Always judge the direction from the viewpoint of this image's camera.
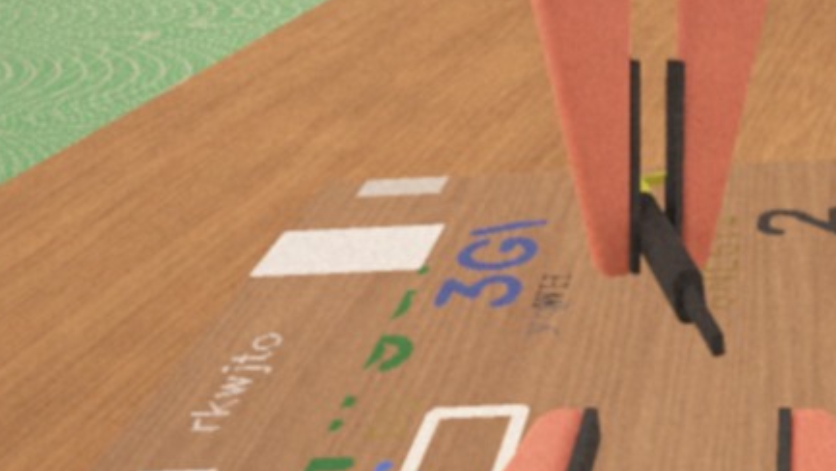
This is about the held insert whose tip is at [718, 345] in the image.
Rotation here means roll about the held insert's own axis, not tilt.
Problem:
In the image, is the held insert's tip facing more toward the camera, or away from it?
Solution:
toward
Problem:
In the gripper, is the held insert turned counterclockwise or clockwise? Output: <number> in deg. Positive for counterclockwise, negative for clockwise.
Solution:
14.1
